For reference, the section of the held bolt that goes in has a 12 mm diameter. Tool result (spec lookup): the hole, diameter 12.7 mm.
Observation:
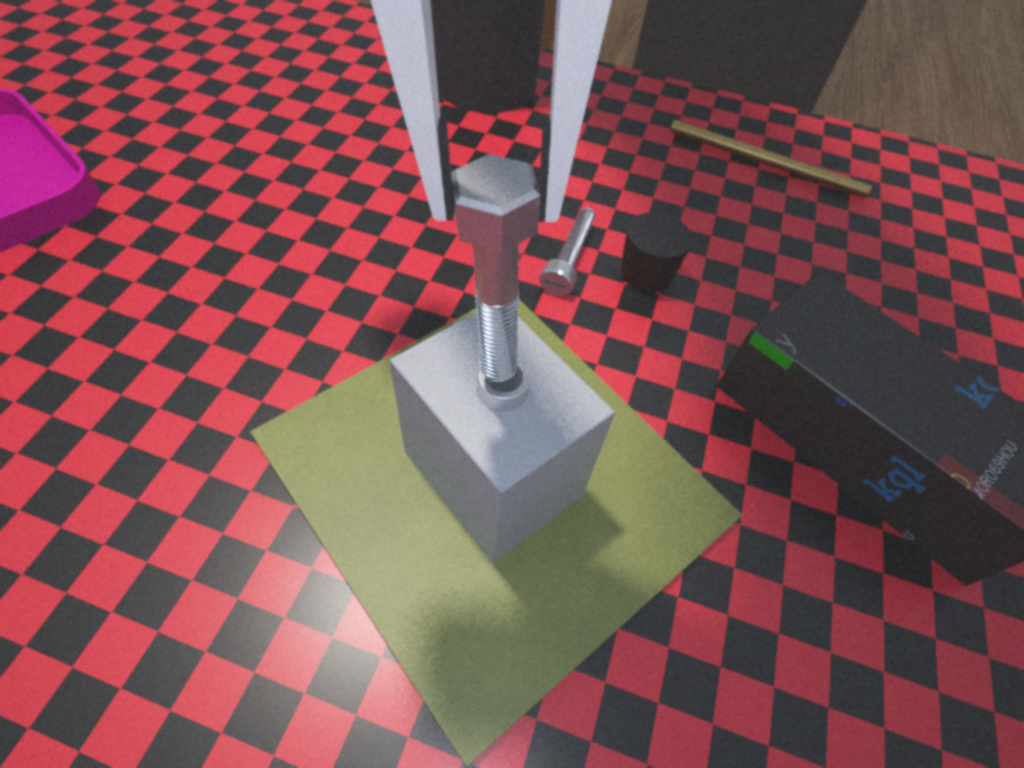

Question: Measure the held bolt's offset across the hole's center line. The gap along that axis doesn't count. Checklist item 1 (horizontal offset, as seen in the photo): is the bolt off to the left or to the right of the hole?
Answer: Left
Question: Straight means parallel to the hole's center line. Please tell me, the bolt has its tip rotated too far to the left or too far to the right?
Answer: Too far to the right.
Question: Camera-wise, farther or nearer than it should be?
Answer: Nearer
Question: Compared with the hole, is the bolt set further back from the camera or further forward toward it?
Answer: Further forward
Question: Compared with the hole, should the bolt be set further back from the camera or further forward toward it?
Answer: Further back
